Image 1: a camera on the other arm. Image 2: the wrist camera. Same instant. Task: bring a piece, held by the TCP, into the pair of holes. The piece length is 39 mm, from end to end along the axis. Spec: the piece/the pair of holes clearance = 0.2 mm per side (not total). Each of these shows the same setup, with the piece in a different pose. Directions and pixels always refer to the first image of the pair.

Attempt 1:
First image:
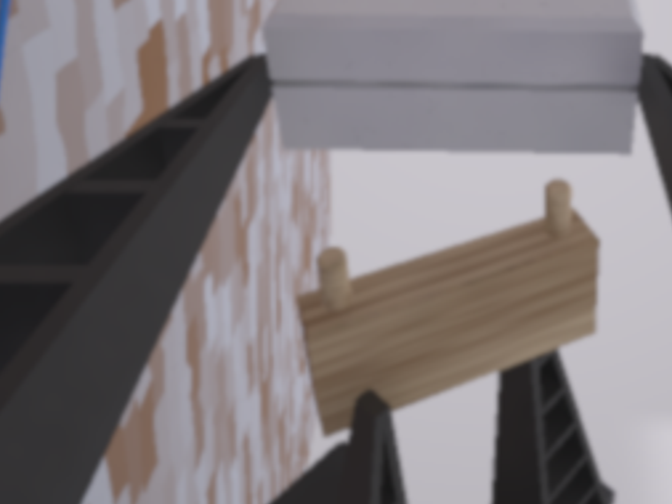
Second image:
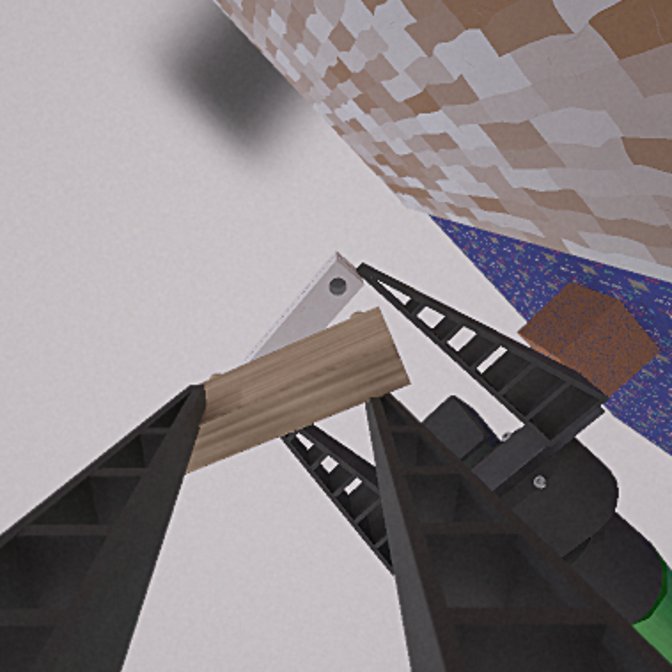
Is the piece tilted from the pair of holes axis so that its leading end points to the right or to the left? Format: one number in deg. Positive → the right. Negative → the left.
-1
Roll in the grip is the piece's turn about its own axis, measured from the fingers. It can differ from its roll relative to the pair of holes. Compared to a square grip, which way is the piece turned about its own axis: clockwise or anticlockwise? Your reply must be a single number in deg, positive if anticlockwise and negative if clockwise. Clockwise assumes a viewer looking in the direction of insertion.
24

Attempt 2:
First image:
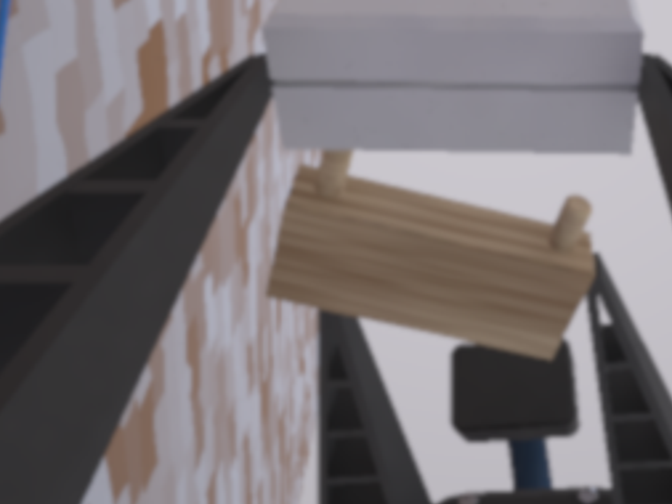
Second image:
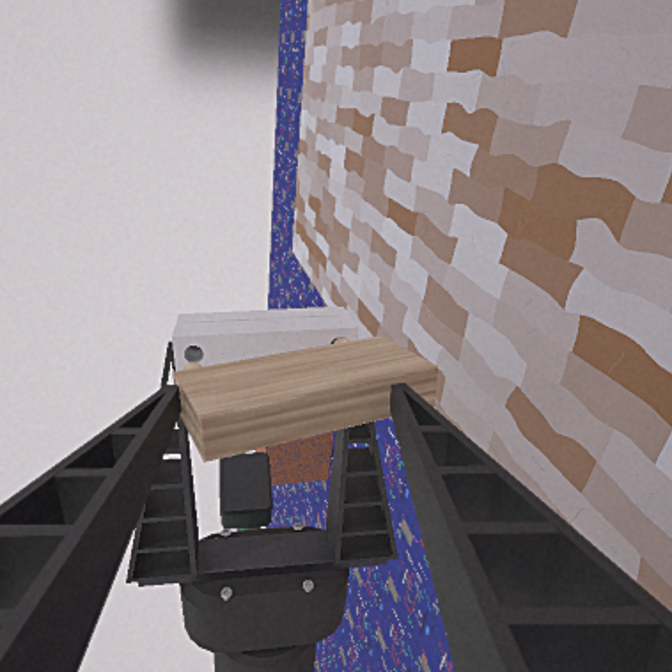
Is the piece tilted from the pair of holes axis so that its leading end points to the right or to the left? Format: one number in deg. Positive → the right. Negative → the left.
16
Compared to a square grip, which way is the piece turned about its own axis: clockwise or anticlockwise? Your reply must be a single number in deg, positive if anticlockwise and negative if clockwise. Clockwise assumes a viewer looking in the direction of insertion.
0

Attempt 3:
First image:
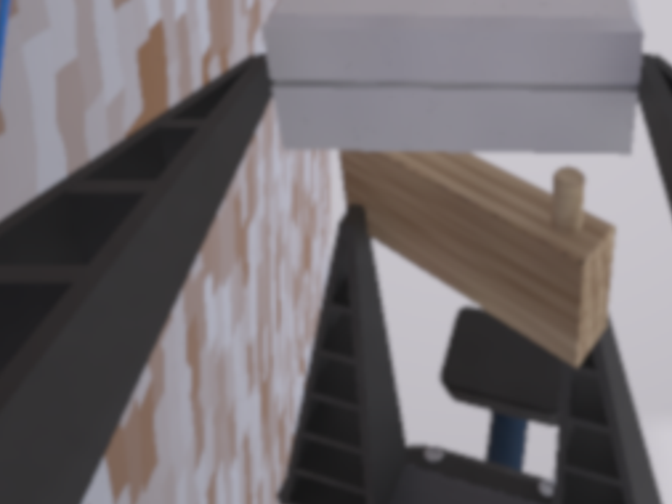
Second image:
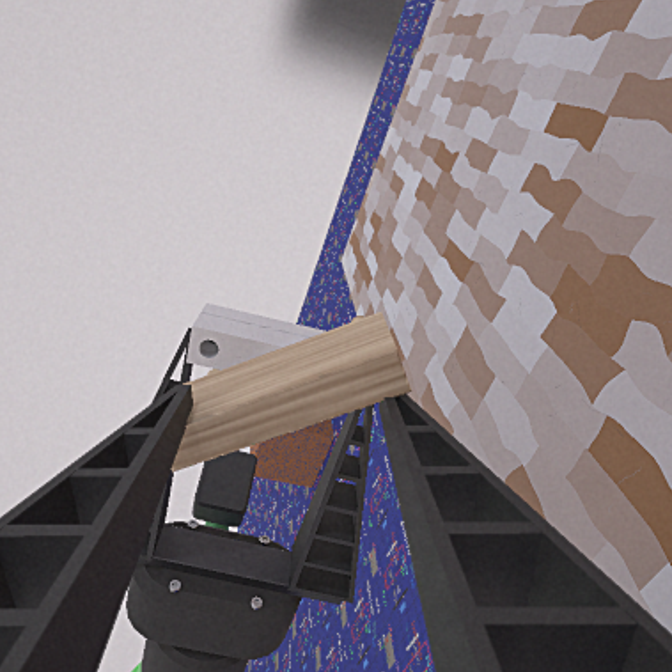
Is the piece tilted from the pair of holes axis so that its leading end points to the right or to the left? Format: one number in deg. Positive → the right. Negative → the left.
0
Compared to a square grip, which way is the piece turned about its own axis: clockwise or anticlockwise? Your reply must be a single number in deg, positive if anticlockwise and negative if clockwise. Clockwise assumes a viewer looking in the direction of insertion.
21
